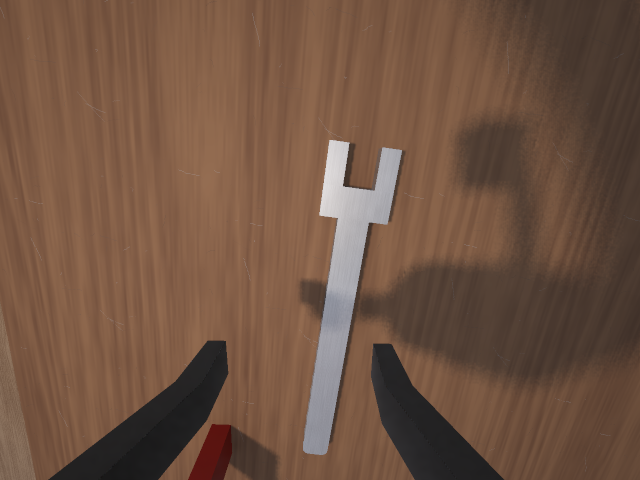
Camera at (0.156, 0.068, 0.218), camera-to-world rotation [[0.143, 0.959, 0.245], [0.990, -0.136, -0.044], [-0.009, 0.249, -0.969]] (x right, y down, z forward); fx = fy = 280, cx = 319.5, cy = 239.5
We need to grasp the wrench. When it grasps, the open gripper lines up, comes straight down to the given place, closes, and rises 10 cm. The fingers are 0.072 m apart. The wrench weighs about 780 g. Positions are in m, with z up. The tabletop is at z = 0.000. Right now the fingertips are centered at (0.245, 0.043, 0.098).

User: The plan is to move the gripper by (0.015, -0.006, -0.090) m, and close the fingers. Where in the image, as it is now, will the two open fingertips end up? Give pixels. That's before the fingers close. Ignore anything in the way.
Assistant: (260, 302) and (348, 304)

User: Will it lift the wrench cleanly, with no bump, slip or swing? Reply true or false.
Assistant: false
